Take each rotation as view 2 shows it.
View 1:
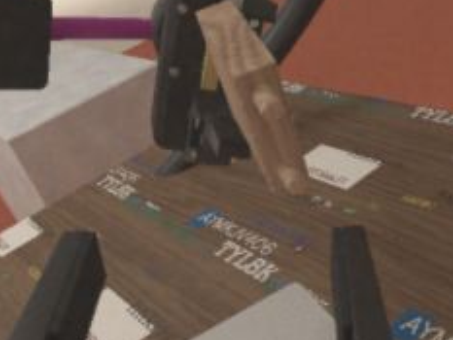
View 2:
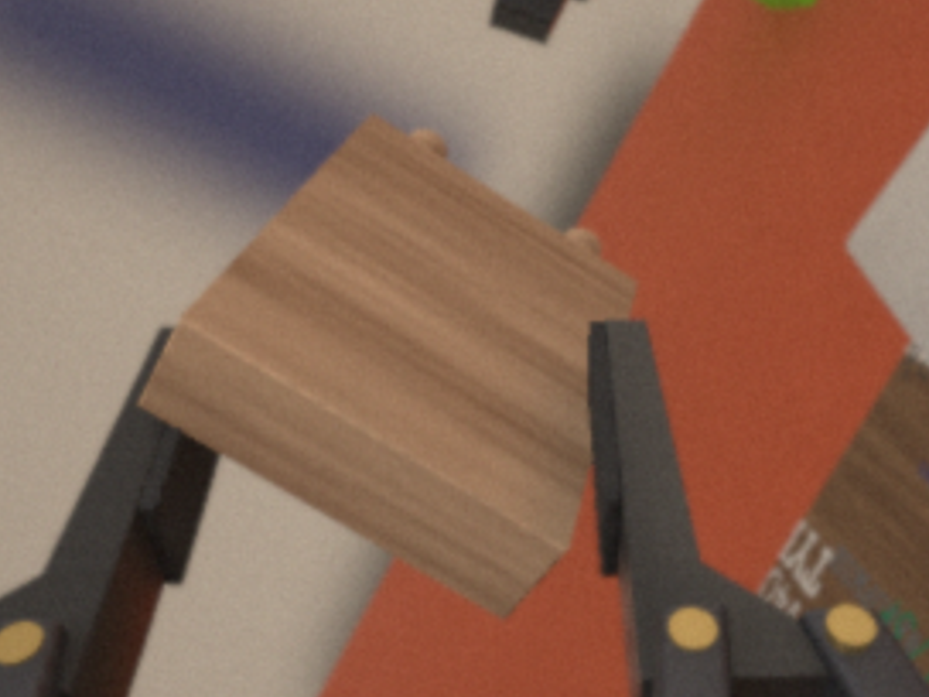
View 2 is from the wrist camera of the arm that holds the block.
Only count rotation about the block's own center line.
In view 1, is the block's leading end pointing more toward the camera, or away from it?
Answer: toward
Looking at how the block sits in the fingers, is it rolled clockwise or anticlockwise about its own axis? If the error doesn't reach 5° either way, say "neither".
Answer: clockwise
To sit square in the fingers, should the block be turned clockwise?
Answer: no
